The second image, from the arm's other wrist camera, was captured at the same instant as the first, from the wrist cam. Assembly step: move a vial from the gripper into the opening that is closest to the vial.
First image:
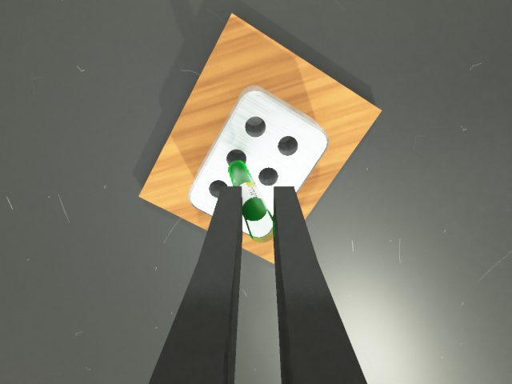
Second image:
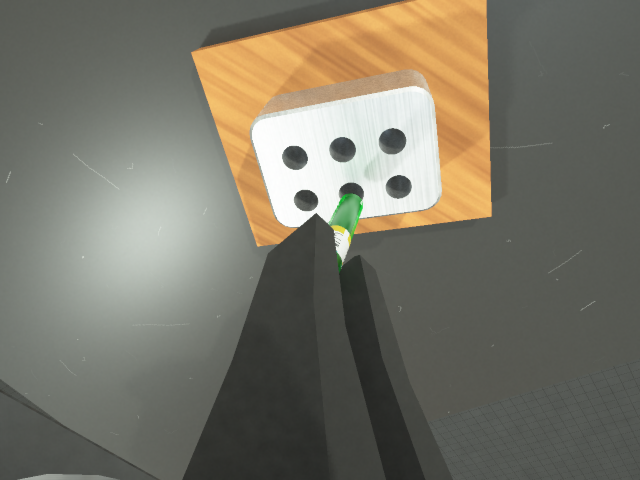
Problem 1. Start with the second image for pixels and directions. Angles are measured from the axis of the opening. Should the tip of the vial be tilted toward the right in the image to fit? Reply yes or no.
no
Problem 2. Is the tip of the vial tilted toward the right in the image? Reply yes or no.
yes
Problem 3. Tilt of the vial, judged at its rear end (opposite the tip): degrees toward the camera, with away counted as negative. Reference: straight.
6°
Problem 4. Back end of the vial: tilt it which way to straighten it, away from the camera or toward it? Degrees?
Away from the camera, 6°
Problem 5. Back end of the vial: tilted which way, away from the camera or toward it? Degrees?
Toward the camera, 6°
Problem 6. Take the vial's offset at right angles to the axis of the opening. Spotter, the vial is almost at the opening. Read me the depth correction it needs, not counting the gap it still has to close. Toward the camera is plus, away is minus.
-1.4 mm
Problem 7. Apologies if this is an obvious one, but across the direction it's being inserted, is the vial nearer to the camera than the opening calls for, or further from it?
nearer
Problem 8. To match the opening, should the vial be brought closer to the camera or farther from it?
Farther
